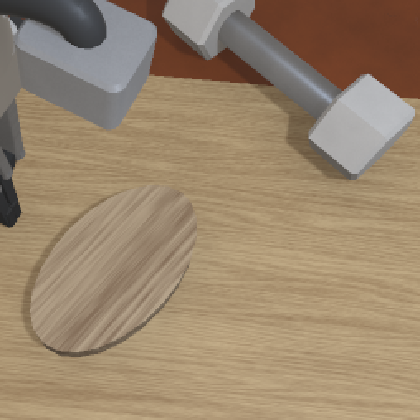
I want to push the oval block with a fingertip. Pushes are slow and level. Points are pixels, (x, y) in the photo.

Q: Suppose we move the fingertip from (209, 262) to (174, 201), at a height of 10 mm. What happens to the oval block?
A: It slides, and turns counterclockwise by about 25° (seen from above).

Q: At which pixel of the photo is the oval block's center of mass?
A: (116, 267)

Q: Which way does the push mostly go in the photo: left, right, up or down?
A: up
